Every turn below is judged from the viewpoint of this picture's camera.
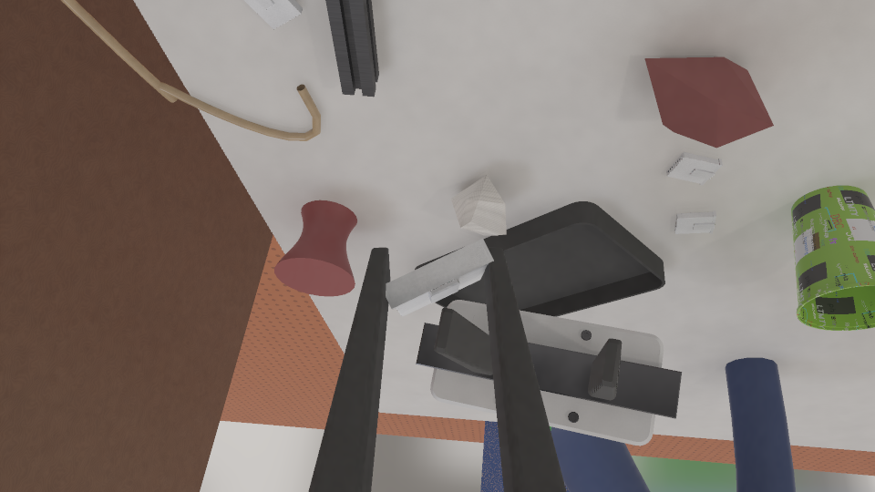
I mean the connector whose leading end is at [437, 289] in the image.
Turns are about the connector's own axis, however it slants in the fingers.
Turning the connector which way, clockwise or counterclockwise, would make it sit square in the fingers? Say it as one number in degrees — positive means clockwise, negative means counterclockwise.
+25

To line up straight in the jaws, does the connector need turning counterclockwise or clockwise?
Clockwise
